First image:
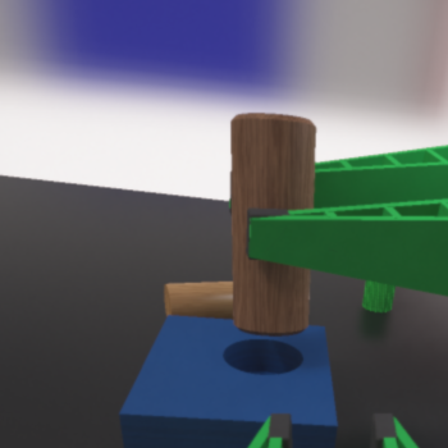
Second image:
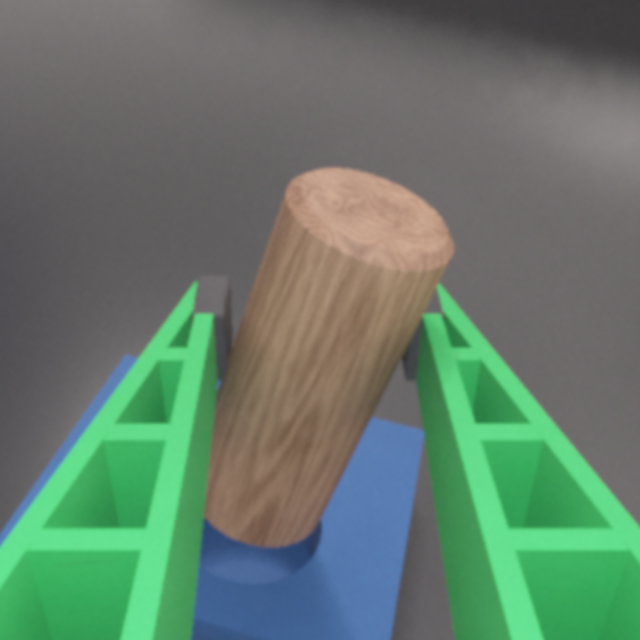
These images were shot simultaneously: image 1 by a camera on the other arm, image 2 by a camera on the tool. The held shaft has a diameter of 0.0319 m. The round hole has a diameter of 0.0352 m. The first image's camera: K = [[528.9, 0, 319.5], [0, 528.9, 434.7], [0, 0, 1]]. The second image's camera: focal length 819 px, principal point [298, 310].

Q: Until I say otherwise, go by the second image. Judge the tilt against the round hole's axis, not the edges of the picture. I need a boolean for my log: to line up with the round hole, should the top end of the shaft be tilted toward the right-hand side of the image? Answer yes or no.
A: no
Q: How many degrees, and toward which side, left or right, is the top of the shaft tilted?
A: 11 degrees, right
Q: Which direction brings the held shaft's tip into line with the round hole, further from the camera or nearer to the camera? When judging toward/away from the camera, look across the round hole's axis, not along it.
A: further
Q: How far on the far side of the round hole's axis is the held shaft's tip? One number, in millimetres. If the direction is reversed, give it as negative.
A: -2.8
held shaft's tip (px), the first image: [271, 328]
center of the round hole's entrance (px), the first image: [263, 355]
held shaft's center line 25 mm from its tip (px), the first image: [271, 267]
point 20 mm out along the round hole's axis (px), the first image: [265, 312]
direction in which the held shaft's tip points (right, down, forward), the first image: [-0.05, 0.91, 0.41]
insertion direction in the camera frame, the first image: [-0.10, 0.82, 0.56]
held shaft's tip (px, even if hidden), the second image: [254, 494]
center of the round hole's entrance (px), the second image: [249, 521]
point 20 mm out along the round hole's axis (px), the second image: [257, 463]
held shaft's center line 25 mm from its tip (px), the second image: [286, 418]
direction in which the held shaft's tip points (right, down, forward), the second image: [-0.30, 0.78, 0.55]
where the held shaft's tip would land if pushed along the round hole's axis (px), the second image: [249, 531]
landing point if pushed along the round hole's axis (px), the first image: [269, 355]
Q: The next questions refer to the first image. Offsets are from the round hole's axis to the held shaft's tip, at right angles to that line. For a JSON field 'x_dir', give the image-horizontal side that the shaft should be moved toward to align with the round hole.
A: left
